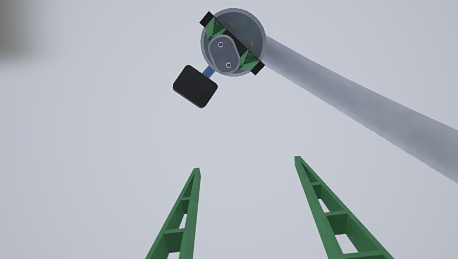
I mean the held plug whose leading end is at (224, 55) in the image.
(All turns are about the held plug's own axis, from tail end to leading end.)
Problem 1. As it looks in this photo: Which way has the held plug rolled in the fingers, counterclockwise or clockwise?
clockwise
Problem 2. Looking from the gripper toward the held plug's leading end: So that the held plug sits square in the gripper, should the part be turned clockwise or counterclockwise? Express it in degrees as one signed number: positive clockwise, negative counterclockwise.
26
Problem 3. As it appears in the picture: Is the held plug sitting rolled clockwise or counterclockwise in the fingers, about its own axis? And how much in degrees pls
clockwise, 26°
